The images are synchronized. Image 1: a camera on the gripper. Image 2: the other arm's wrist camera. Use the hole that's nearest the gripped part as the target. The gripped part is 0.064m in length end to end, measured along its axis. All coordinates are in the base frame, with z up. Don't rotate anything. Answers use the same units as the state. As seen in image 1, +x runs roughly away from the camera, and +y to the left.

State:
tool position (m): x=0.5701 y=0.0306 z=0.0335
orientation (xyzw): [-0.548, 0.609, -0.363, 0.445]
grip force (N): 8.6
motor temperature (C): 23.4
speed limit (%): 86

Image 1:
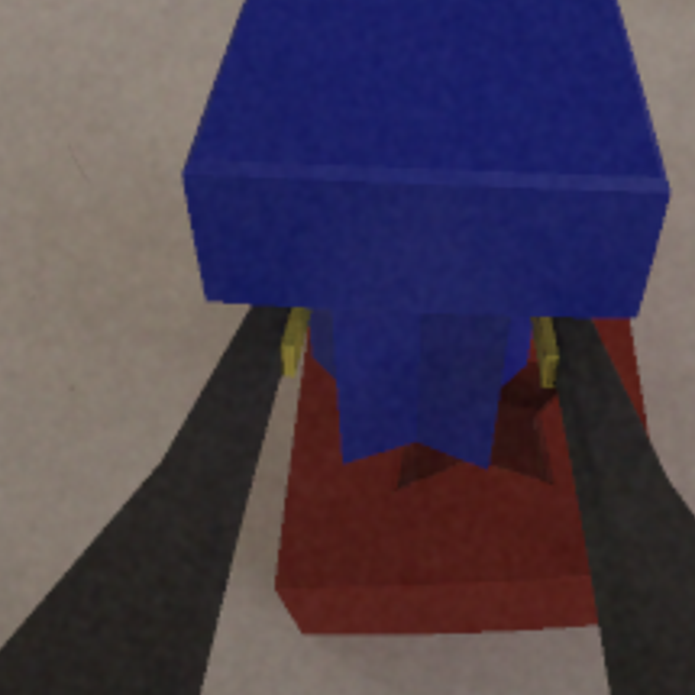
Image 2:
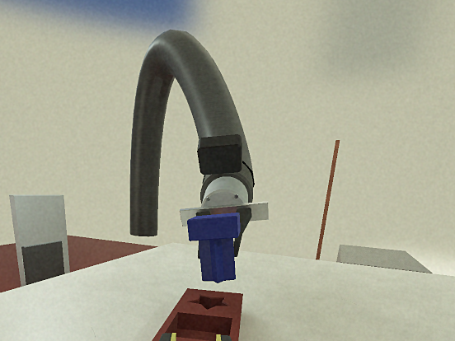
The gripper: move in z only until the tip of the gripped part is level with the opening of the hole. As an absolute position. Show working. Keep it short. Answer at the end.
Now at x=0.5701 y=0.0306 z=0.0335
Move by x=0.0000 y=0.0000 z=-0.0205
x: 0.5701 + 0.0000 = 0.5701
y: 0.0306 + 0.0000 = 0.0306
z: 0.0335 - 0.0205 = 0.0130
Final answer: x=0.5701 y=0.0306 z=0.0130
